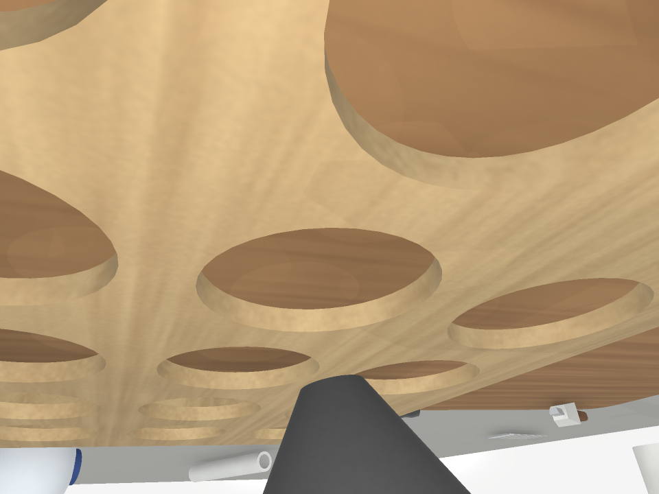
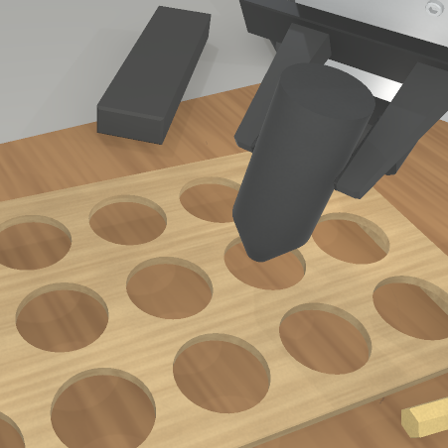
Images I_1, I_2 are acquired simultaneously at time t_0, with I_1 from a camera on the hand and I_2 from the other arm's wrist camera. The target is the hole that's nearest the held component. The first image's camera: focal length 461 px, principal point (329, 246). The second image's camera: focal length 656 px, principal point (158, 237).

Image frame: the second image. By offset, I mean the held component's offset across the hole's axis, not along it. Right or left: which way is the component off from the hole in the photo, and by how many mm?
Left, 3 mm
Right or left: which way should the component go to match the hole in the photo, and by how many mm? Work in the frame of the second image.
Right, 3 mm
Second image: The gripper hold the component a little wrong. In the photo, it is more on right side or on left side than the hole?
Left side
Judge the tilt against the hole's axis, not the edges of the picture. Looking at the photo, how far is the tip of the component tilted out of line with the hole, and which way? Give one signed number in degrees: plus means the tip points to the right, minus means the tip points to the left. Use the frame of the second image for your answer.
-7.3°
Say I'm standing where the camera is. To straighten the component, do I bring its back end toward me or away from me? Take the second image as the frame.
Away
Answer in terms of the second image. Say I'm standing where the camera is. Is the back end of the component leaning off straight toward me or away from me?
Toward
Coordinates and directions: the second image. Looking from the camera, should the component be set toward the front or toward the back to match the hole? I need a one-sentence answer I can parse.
It should be set toward the back.
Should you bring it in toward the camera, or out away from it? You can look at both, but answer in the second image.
Out away from it
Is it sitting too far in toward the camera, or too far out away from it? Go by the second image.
Too far in toward the camera
